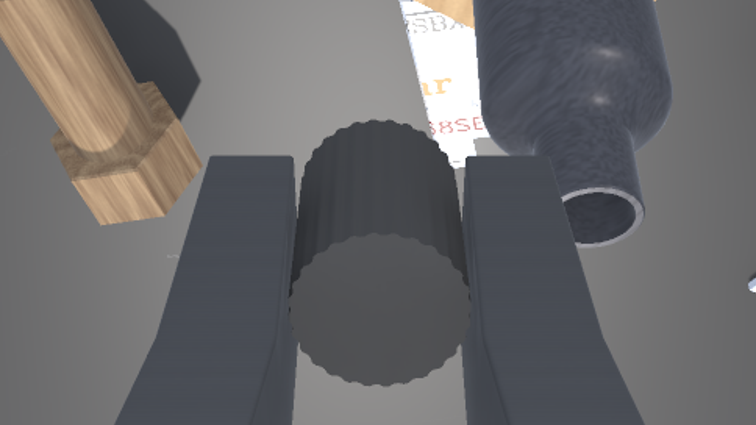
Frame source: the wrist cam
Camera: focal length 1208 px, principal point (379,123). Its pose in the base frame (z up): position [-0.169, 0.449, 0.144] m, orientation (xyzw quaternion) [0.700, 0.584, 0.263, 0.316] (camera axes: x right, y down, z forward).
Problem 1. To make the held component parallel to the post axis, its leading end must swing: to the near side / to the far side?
near side
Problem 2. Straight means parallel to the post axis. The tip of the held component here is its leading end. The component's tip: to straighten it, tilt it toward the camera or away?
Toward, by 22.5°.
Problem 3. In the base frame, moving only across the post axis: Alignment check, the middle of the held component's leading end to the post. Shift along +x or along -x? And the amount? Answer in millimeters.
+x, 19.6 mm
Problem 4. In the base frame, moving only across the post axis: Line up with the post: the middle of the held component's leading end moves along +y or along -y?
+y
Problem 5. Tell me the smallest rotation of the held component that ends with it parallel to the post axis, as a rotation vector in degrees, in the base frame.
[4, 22, 0]
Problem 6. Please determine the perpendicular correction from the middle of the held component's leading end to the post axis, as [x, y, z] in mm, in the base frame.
[19.6, 26.3, 0.0]
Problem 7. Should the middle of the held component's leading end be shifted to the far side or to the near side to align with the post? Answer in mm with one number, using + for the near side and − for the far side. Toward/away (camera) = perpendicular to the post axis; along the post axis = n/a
-17.8
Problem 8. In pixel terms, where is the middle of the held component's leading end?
(378,189)
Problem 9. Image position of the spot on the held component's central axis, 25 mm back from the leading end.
(379,303)
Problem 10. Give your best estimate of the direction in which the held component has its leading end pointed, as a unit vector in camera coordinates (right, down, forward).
[-0.01, -0.44, 0.90]
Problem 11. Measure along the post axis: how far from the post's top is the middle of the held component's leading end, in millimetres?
6.3 mm
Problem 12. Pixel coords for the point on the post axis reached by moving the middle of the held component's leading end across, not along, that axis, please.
(598,256)
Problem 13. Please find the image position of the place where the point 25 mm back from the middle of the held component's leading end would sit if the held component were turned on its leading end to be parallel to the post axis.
(378,365)
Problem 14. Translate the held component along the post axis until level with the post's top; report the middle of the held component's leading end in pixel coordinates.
(378,150)
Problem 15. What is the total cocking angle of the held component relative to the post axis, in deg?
22.6 degrees
